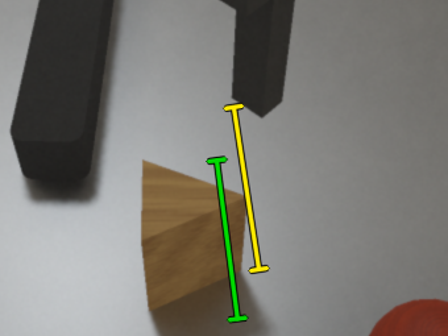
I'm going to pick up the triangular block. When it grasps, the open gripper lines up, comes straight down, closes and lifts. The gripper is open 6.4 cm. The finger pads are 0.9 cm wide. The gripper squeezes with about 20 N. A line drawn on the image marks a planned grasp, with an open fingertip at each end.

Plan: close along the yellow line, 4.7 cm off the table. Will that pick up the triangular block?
No
